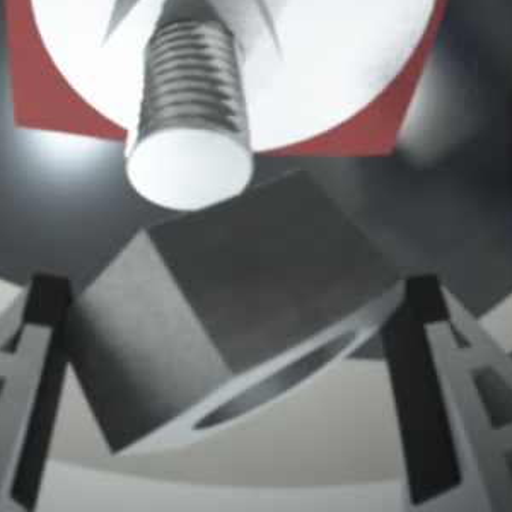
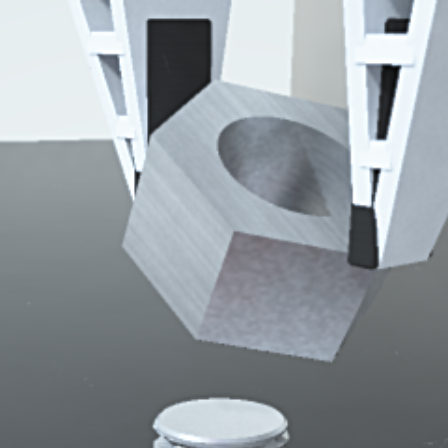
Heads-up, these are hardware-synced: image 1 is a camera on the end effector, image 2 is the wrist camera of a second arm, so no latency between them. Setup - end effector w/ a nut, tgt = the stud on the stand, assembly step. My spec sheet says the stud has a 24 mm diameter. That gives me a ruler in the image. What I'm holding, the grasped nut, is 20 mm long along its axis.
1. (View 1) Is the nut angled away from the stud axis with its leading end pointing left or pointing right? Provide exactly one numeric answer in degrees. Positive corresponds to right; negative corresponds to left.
-29.3
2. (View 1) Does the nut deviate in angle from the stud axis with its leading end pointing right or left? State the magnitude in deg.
29.3° left
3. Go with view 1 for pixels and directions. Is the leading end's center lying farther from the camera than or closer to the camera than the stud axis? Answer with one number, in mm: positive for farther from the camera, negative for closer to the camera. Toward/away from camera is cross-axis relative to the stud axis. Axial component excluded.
-4.1
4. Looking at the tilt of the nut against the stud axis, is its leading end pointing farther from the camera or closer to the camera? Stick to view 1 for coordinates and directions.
Closer
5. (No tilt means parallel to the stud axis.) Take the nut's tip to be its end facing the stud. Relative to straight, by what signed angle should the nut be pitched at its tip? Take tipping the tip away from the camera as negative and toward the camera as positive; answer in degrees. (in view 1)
-7.3°
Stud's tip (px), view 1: [189, 172]
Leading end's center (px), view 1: [203, 272]
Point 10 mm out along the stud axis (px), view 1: [187, 213]
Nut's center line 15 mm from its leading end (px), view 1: [257, 354]
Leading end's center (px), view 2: [253, 271]
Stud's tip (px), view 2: [221, 417]
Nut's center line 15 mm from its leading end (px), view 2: [282, 195]
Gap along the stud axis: 24.9 mm
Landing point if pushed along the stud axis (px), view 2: [249, 416]
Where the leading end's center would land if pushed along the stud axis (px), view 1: [205, 156]
